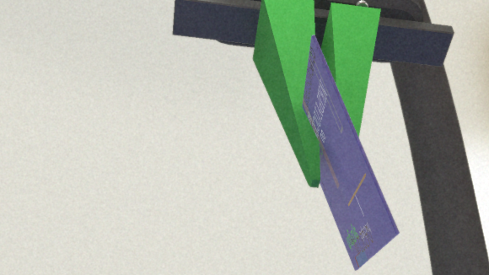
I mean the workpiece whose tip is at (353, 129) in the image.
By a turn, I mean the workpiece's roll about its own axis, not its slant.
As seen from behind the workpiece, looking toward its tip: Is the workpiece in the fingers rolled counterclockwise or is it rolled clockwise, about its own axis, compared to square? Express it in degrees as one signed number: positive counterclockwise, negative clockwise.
-24
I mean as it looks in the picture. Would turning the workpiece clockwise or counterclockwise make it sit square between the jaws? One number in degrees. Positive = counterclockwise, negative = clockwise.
-24
